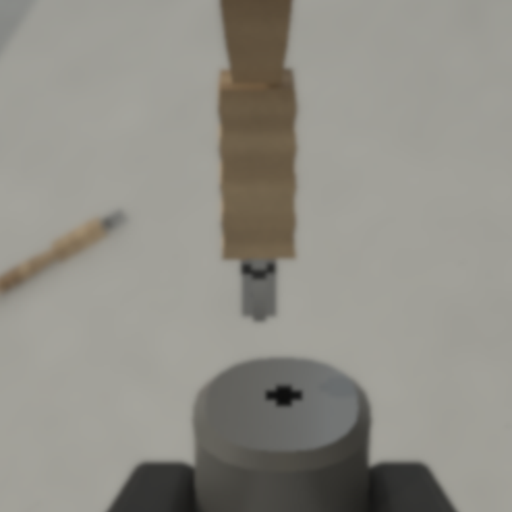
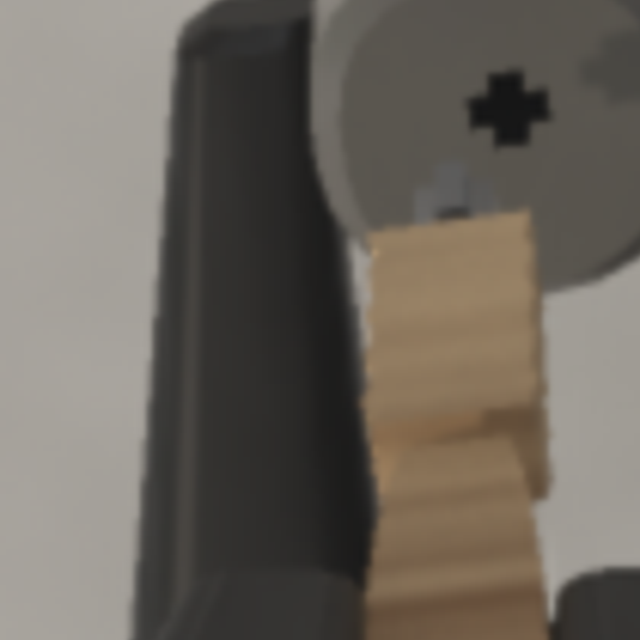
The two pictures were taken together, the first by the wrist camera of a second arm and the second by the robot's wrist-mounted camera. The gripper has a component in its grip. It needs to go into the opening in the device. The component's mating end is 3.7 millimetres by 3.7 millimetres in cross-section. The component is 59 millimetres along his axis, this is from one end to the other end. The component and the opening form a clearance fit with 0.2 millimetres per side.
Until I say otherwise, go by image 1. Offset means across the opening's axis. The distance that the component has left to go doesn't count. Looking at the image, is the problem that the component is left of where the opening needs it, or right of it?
It's left of it.
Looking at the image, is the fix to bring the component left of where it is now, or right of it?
The fix is to bring it right.
